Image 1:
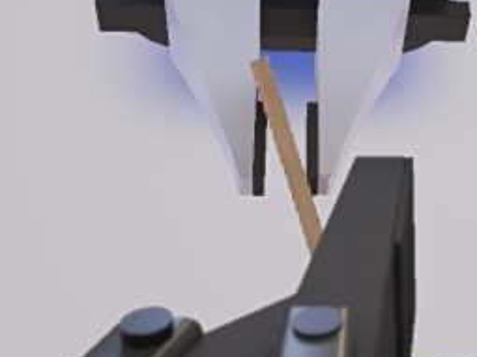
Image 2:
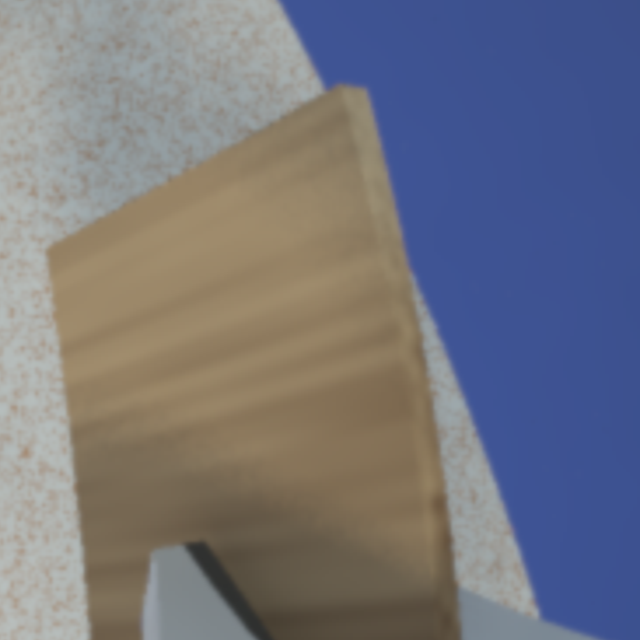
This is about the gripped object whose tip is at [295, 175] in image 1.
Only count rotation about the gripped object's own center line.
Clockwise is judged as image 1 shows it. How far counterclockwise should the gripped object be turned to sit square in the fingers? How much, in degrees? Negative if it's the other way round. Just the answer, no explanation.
-19
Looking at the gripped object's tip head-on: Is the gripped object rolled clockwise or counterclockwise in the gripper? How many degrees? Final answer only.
Counterclockwise, 19 degrees
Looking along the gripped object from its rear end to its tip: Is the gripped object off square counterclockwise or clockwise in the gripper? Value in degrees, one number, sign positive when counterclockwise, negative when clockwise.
-19
